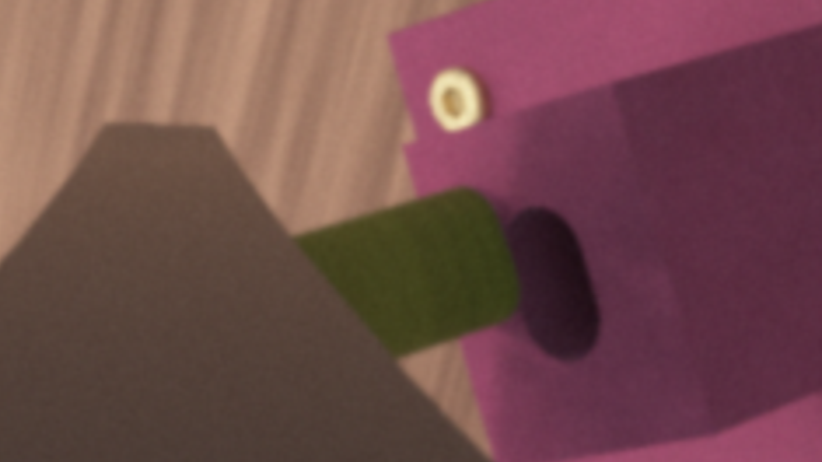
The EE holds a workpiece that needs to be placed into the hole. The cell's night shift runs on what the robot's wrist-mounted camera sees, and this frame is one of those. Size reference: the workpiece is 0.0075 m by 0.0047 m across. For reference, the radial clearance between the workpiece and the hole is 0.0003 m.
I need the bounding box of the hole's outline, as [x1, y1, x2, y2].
[504, 206, 601, 361]
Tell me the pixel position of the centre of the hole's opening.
x=551, y=284
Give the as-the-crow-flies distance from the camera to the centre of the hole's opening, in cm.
15.3 cm
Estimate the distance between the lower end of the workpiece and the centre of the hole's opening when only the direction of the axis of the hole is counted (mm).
0
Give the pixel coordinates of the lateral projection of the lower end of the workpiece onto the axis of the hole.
x=550, y=284
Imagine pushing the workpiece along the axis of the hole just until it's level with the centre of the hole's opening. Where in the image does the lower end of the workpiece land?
x=481, y=254
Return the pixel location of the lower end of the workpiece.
x=479, y=254
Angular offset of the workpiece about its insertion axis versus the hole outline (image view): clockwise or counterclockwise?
counterclockwise
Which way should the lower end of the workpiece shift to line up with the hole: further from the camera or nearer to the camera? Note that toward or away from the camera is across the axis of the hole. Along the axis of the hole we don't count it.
Nearer
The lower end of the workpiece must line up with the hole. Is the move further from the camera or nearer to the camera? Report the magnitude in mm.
4 mm nearer
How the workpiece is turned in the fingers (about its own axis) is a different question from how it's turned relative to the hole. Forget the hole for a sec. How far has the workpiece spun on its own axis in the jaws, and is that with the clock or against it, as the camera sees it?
30 degrees against the clock
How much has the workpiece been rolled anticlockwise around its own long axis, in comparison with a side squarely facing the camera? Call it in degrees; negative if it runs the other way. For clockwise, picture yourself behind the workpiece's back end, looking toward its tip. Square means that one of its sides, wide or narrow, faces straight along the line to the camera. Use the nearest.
0
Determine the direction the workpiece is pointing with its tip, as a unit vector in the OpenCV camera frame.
[0.73, -0.19, 0.65]
